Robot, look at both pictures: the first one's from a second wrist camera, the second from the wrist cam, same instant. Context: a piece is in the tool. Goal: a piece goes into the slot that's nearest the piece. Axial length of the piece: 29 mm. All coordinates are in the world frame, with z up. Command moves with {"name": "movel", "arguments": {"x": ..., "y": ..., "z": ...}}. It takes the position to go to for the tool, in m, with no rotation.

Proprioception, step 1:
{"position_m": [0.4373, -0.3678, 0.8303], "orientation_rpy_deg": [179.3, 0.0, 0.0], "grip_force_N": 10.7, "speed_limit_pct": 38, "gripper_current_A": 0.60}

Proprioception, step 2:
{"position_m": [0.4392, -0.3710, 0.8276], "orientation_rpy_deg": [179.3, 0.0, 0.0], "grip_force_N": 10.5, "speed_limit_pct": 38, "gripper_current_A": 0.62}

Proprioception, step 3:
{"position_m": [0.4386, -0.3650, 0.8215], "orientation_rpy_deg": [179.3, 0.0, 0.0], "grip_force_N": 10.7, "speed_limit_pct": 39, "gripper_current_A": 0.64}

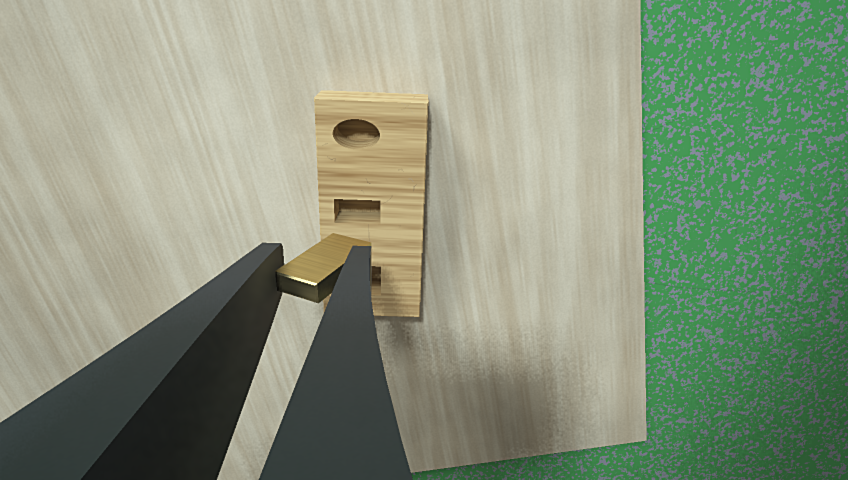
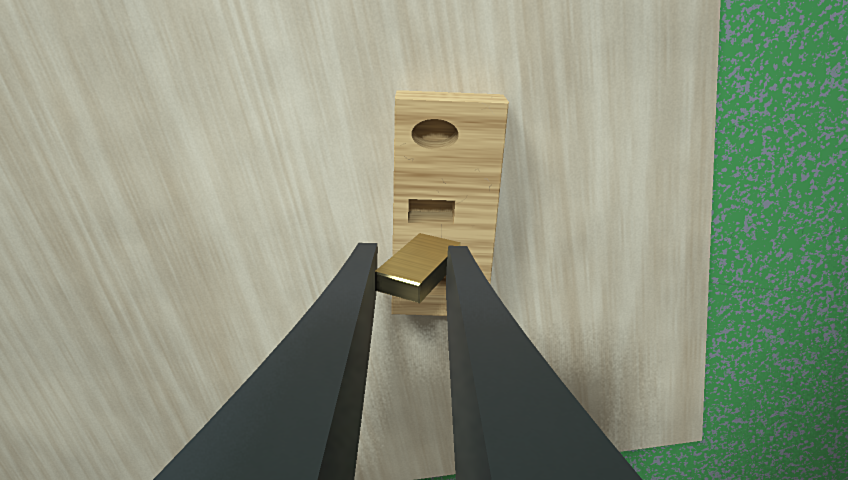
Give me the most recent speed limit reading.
39%
